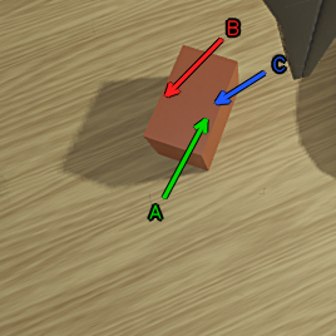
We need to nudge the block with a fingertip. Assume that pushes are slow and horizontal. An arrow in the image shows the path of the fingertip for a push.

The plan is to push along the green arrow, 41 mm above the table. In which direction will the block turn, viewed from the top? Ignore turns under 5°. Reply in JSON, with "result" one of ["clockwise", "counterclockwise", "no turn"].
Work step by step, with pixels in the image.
The push goes from (164, 196) to (205, 120).
In the image, it goes mostly up.
The center of mass is at (196, 109). Projected to the push's height, it's at (193, 101).
The push's line passes right of the center of mass.
Pushing up, right of the center of mass, turns it counterclockwise.
Answer: {"result": "counterclockwise"}
